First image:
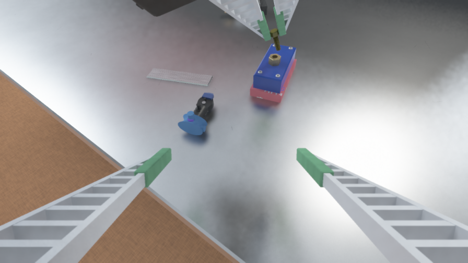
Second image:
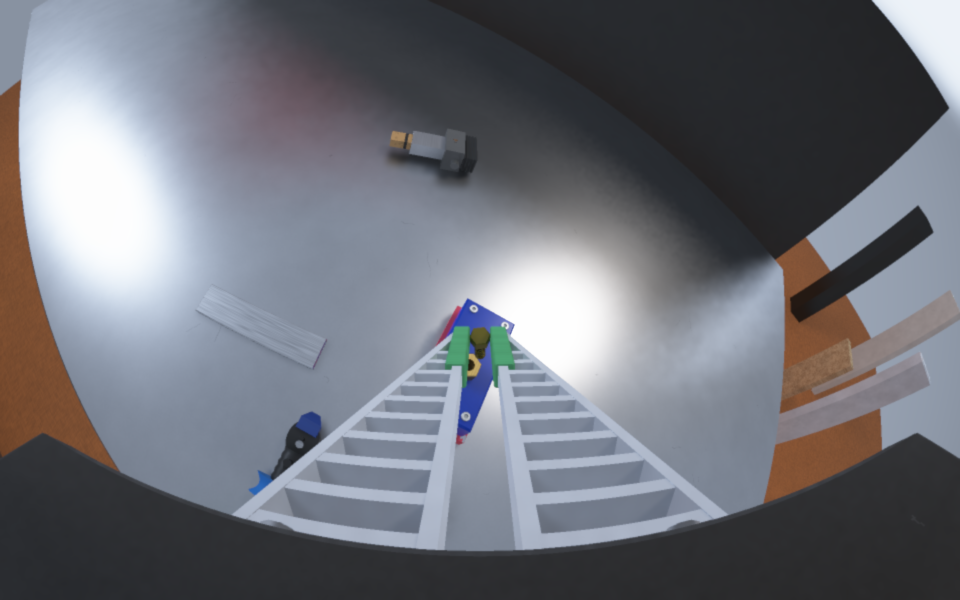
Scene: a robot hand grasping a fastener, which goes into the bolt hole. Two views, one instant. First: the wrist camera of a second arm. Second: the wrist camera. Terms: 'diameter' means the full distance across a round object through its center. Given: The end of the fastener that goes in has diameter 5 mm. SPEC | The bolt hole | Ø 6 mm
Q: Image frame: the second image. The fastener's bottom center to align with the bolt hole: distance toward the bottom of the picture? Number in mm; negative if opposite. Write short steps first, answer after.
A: Bottom at [480, 354], bolt hole at [468, 364]
Gap along the axis ≈ 6.1 mm
Pushed straight in, it lands at [476, 358]
Its miss has a component of 6.7 px toward the top of the picture
Scale that way ≈ 2.01 px/mm
Offset = 6.7 / 2.01 = 3.3 mm
Final answer: 3.3

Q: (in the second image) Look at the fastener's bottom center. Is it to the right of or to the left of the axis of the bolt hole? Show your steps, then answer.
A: Bottom at [480, 354], bolt hole at [468, 364]
Gap along the axis ≈ 6.1 mm
Pushed straight in, it lands at [476, 358]
Its miss has a component of 7.3 px to the right
Scale that way ≈ 2.06 px/mm
Offset = 7.3 / 2.06 = 3.5 mm
Final answer: right

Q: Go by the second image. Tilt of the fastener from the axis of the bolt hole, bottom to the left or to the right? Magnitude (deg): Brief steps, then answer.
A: Bottom at [480, 354]
20 mm back along its center line: [480, 337]
If it were straight, that would be at [495, 338]
The difference has a component of 14.5 px to the left
At about 2.33 px/mm, that's 14.5 / 2.33 = 6.2 mm
Its top leans asin(6.2 / 20) = 18° that way, so its bottom points to the right
Final answer: 18° right
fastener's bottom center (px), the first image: [278, 49]
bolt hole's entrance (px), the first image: [274, 56]
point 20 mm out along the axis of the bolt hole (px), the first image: [276, 38]
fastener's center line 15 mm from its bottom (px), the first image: [275, 36]
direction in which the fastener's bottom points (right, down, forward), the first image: [0.35, 0.60, 0.72]
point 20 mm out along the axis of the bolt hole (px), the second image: [482, 350]
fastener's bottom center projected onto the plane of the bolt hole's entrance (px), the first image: [277, 54]
